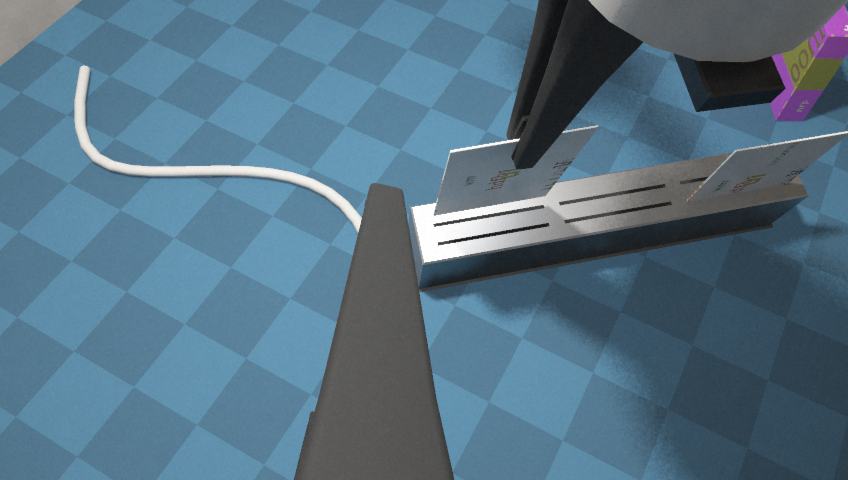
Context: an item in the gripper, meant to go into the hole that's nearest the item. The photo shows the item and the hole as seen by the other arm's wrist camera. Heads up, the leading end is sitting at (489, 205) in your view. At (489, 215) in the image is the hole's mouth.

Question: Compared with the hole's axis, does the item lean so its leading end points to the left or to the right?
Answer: left
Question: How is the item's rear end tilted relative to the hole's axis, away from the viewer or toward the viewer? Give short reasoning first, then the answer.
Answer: If it were straight, the item would be seen about 25° from end-on
It's seen about 18° from end-on
Its rear end leans 25 - 18 = 7° toward the viewer, so its leading end points away from the viewer
Answer: toward
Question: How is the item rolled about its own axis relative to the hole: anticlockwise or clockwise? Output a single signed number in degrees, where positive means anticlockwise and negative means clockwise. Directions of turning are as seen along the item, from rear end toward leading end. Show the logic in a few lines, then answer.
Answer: Across its leading end, its midline runs from (436, 214) to (542, 195)
Matched to the hole, that would run from (436, 214) to (542, 195)
So it's rolled about 0°
Answer: 0
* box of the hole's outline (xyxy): [434, 204, 543, 227]
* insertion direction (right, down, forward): [-0.06, 0.36, 0.93]
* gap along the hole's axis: 9.4 mm
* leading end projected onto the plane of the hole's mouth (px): (486, 213)
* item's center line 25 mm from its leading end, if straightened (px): (497, 182)
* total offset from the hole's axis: 1.8 mm
